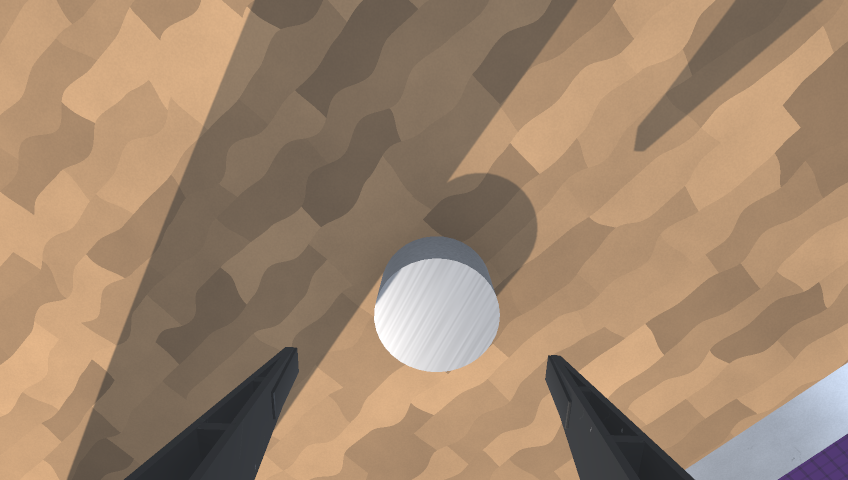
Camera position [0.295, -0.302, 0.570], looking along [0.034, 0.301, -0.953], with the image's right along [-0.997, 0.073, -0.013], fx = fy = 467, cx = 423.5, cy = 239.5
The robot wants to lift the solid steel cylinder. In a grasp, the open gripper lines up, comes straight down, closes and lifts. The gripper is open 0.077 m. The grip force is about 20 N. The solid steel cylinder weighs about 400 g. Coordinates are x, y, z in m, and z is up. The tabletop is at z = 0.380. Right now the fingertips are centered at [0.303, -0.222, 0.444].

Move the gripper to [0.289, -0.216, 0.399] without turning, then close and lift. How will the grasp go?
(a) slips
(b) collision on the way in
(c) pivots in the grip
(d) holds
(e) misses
d
